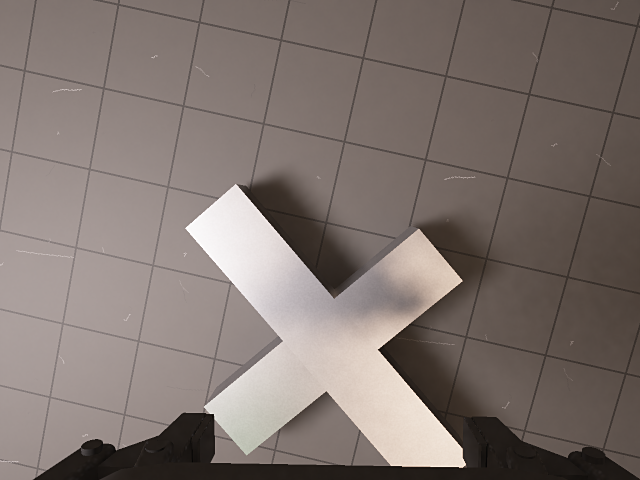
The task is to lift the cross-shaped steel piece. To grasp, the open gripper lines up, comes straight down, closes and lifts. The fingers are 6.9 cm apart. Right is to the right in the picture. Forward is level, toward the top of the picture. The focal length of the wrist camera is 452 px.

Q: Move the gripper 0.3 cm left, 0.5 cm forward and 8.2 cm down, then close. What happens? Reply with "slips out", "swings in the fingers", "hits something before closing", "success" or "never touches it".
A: success

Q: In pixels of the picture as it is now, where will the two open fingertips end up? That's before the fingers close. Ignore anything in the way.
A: [257, 331] and [407, 332]

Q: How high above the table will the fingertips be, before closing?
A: 0.6 cm
